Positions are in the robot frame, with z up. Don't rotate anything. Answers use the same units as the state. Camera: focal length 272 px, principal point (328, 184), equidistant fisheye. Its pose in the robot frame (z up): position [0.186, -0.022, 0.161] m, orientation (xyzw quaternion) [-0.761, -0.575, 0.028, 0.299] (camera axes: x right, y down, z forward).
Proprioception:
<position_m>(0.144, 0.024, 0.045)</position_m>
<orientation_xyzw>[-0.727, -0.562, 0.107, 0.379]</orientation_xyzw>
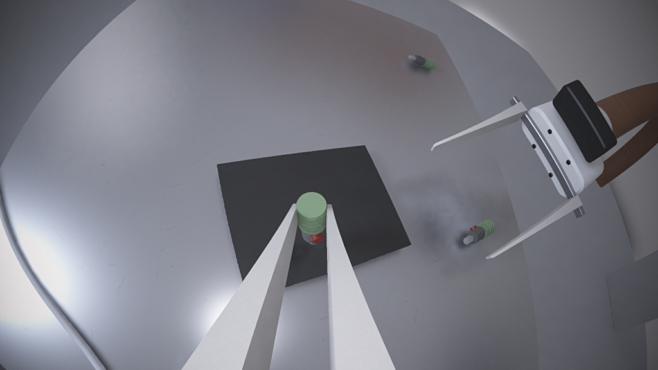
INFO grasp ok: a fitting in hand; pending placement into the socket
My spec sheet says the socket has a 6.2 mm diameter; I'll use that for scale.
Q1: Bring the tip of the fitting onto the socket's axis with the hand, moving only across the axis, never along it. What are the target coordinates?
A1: (0.145, 0.030, 0.045)
